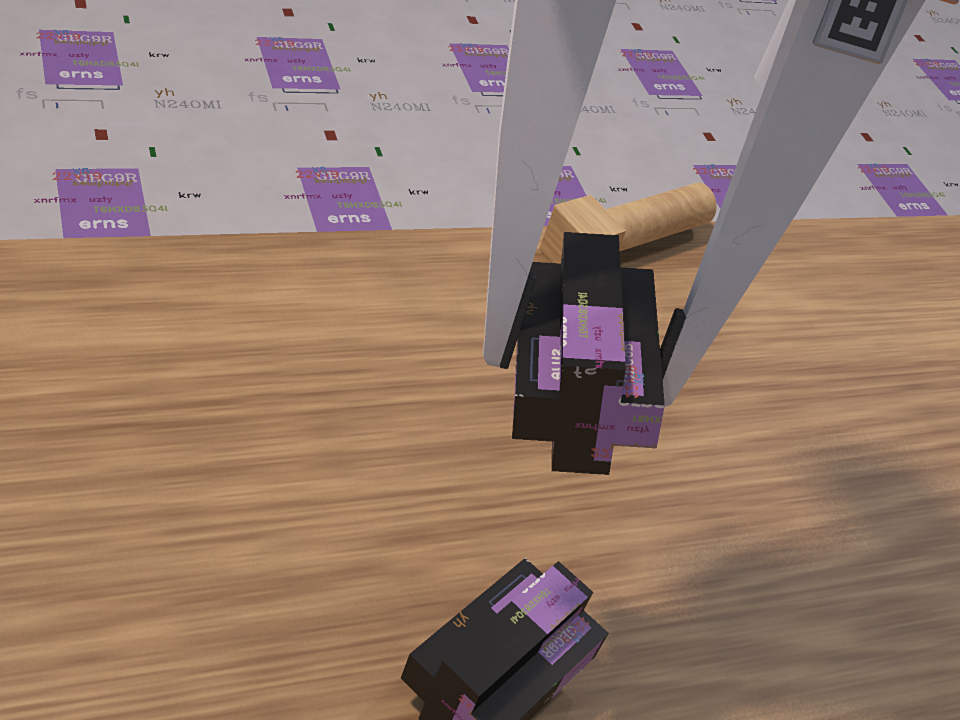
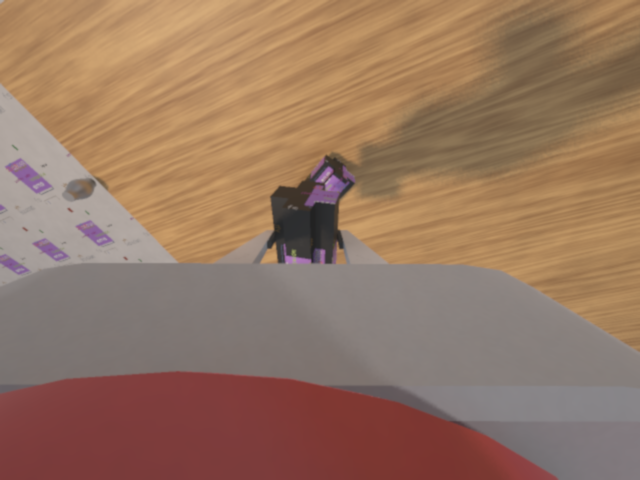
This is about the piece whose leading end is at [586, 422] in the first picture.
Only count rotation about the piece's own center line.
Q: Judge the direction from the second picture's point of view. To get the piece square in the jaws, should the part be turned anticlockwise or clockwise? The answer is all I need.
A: Anticlockwise
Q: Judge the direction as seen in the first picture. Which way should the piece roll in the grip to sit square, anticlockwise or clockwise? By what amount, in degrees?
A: Clockwise, 13°
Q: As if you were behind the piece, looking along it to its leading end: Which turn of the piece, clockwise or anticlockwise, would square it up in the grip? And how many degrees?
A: Anticlockwise, 13°
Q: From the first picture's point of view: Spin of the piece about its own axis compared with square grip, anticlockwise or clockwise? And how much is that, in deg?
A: Anticlockwise, 13°
